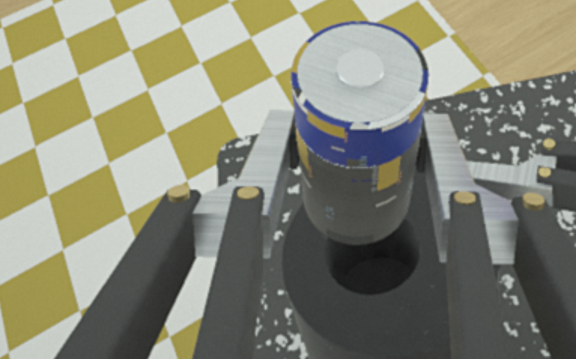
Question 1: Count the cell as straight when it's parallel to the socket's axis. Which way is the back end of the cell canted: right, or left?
It's canted right.
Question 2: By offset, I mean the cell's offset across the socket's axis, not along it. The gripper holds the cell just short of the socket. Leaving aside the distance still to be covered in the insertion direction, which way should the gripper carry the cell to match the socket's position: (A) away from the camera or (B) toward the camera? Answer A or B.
A
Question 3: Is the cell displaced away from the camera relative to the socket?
No
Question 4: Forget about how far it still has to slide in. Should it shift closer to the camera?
No
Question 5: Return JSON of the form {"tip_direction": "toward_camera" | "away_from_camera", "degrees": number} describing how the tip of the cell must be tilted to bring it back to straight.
{"tip_direction": "toward_camera", "degrees": 10}
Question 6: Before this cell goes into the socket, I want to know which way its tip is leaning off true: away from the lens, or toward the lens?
Away from the lens
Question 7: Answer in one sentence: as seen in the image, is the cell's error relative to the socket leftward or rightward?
Its error is leftward.
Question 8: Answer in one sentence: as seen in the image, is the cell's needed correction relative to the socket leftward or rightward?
Its needed correction is rightward.
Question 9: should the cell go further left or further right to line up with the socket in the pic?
further right
